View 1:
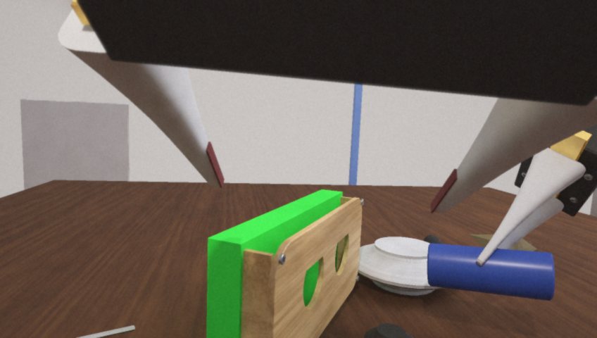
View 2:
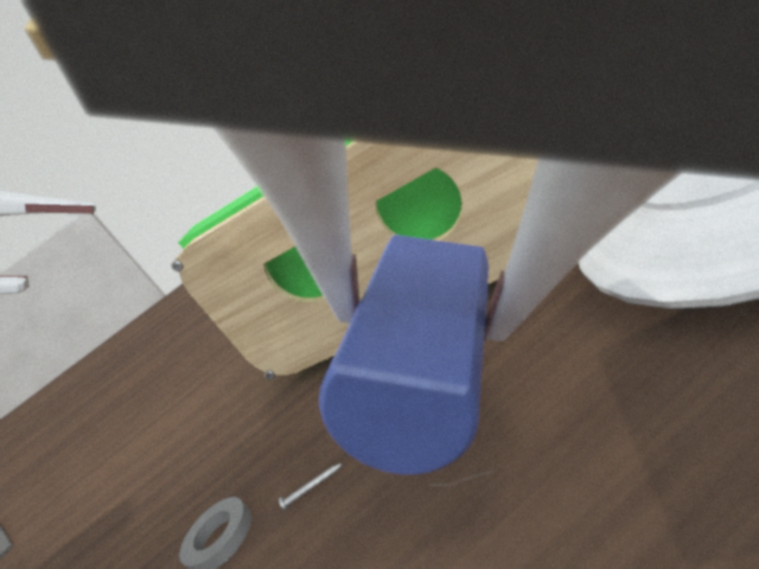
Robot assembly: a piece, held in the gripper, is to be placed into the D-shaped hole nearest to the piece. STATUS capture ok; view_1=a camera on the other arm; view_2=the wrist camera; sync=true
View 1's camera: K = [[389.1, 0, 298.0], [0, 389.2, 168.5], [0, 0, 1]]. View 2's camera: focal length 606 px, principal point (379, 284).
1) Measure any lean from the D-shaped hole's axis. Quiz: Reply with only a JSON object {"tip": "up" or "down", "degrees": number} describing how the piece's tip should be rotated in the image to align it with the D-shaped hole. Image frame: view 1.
{"tip": "up", "degrees": 4}

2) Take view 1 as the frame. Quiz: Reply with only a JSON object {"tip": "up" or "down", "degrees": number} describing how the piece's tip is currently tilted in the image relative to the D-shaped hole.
{"tip": "down", "degrees": 4}

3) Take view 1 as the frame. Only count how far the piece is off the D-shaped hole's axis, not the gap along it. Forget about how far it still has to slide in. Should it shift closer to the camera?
Yes

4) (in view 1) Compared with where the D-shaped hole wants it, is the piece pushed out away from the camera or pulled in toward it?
Pushed out

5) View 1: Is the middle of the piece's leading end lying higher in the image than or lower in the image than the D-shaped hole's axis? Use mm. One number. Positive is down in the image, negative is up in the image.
-3

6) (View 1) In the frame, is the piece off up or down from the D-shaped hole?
up

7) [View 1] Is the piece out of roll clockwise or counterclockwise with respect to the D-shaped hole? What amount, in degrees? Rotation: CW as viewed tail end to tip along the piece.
Clockwise, 36°

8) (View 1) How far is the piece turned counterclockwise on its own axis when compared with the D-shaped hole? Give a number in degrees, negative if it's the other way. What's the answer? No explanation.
-36

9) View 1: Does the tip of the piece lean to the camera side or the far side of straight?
It leans to the far side, by 3°.

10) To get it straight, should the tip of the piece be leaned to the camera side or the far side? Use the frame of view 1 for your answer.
Lean it 3° to the camera side.

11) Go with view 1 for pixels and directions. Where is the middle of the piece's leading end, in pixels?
(429, 262)

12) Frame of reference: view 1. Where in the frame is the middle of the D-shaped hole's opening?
(342, 251)

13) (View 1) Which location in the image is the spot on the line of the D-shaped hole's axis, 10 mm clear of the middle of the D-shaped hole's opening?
(355, 253)

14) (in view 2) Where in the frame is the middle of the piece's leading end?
(435, 267)

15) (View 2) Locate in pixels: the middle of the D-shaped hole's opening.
(418, 205)

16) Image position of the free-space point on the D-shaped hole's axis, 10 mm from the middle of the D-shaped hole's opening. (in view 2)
(416, 215)

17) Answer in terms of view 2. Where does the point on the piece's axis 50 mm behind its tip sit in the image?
(412, 355)

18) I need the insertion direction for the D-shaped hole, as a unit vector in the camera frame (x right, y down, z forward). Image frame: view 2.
[0.12, -0.50, 0.86]

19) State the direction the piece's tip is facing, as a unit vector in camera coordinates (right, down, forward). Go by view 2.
[0.19, -0.44, 0.88]

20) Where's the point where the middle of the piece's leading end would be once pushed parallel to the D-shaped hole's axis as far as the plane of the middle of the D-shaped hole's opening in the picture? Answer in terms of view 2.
(441, 193)

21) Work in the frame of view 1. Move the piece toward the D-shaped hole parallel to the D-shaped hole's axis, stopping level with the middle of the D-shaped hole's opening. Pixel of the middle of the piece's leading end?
(346, 247)

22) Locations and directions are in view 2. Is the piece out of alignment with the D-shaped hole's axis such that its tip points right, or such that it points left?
Right
